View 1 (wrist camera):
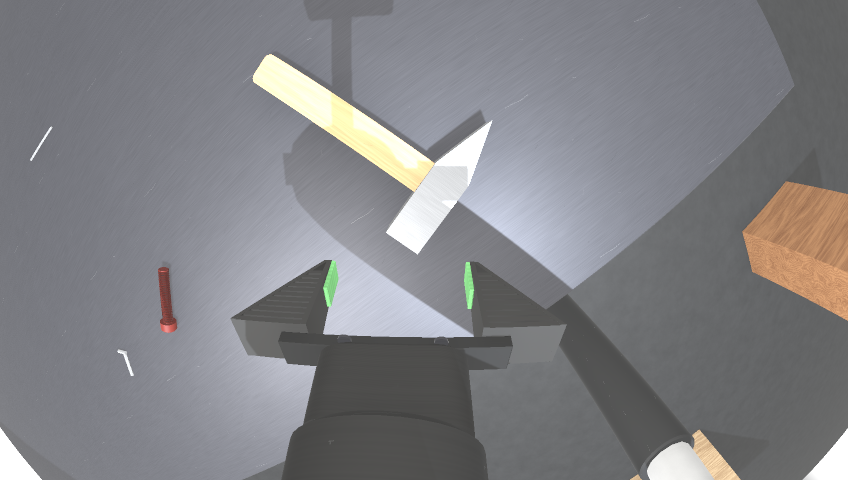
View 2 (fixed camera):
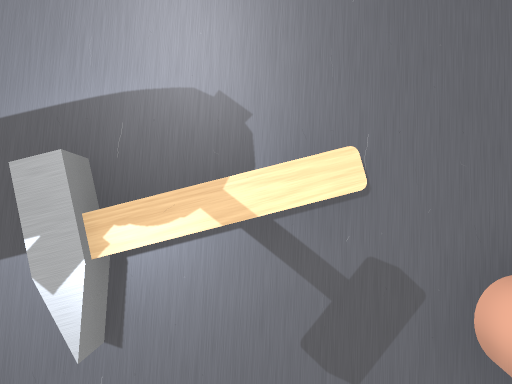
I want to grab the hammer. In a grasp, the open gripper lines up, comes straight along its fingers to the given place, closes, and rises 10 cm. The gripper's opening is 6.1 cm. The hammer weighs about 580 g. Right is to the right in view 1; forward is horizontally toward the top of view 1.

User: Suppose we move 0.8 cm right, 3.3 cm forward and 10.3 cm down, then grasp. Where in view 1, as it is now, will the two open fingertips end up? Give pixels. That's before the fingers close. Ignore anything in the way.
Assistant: (377, 181) and (460, 182)

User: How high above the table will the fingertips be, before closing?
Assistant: 1.8 cm

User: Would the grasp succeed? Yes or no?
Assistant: No
